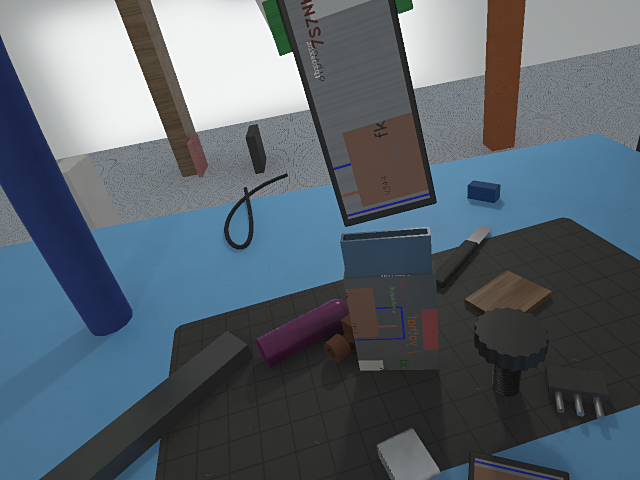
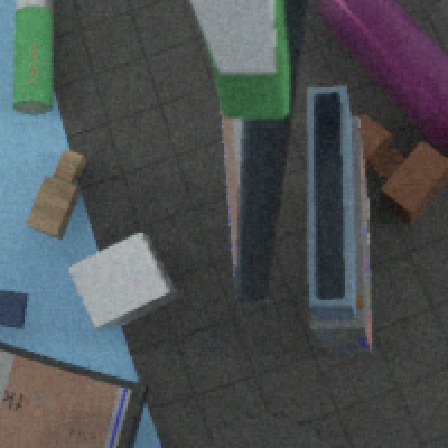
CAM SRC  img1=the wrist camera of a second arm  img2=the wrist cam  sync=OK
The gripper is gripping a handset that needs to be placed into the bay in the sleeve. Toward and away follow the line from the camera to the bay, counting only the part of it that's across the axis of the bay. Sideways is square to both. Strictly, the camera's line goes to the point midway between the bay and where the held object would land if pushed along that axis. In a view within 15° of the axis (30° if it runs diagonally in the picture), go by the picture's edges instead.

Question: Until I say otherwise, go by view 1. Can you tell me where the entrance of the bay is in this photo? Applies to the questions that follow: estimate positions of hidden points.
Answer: [384, 234]
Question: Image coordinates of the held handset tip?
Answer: [389, 214]
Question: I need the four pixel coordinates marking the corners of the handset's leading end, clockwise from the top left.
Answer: [346, 224], [434, 201], [435, 203], [346, 227]
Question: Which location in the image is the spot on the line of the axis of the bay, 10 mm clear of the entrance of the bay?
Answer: [383, 222]
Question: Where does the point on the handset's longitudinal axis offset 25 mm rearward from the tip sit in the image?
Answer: [380, 176]
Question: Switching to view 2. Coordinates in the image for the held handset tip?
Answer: [241, 188]
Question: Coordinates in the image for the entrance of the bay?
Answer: [328, 192]
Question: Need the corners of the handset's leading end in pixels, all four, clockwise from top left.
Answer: [221, 89], [243, 88], [263, 297], [239, 299]
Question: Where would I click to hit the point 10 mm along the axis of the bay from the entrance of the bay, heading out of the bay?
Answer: [325, 183]
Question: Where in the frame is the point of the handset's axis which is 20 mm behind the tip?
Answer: [242, 153]
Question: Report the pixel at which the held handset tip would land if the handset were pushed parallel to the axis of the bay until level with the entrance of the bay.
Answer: [256, 215]
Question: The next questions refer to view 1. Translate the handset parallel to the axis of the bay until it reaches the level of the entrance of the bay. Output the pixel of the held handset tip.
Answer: [393, 249]
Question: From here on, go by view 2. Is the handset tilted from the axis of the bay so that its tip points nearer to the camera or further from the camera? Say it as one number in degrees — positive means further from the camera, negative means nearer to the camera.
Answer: -4
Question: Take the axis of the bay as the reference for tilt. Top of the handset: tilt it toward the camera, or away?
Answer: Toward
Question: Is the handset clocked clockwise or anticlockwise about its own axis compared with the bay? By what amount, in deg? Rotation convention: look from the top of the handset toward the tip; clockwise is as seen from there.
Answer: 6 degrees anticlockwise
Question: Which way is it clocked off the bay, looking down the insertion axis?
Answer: Counterclockwise
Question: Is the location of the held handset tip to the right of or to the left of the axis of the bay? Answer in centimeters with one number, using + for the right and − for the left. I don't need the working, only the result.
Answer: -2.0
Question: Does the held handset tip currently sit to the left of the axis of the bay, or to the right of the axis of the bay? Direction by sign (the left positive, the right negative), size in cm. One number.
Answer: 2.0
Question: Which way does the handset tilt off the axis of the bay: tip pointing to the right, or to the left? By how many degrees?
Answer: 12 degrees left
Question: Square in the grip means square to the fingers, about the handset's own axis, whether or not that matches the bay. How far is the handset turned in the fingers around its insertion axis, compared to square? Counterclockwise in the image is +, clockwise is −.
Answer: 6°
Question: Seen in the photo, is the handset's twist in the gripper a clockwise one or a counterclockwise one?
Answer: It's a counterclockwise twist.
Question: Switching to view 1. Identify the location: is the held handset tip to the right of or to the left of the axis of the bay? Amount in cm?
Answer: 0.5 cm right
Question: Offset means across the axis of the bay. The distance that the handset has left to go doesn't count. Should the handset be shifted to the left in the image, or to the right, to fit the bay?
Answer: It should be shifted to the left.
